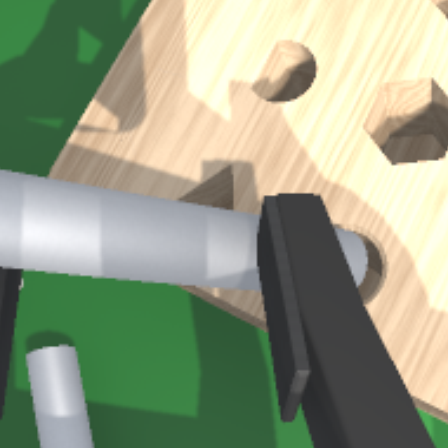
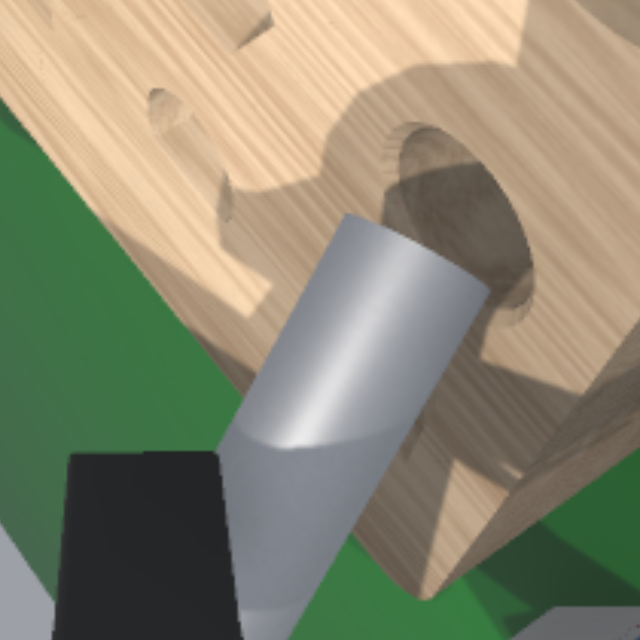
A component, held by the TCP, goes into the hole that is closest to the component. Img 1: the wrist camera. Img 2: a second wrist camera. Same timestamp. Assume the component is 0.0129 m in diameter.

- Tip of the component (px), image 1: x=340, y=262
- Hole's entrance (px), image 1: x=342, y=267
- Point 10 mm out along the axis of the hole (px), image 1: x=336, y=254
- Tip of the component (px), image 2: x=417, y=253
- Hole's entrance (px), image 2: x=454, y=228
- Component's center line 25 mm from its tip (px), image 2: x=260, y=530
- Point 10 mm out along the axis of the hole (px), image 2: x=353, y=297
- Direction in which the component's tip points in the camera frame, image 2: [0.46, -0.85, -0.24]
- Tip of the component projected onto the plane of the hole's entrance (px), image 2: x=454, y=227
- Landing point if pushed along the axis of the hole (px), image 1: x=342, y=267
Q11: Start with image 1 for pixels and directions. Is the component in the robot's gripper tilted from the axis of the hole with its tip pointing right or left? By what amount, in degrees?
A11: Right, 33 degrees
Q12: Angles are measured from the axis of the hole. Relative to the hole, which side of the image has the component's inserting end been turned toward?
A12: Right
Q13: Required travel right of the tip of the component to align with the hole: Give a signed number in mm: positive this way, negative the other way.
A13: -0.1
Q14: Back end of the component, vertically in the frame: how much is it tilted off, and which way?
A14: 4°, down
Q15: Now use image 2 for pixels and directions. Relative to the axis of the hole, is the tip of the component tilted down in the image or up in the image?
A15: Up
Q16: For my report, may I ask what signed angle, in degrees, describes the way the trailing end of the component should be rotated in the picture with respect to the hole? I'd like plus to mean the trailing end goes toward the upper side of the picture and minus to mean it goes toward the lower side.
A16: +28°
